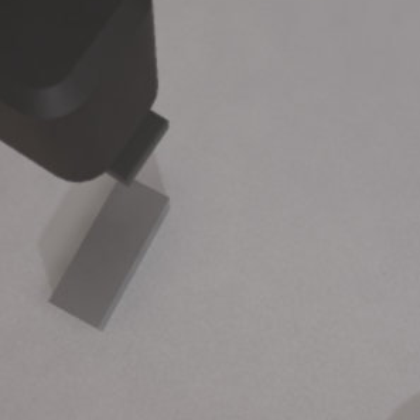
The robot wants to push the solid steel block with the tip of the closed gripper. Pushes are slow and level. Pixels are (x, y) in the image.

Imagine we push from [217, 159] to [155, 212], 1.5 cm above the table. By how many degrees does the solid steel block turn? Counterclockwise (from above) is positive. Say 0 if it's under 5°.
0
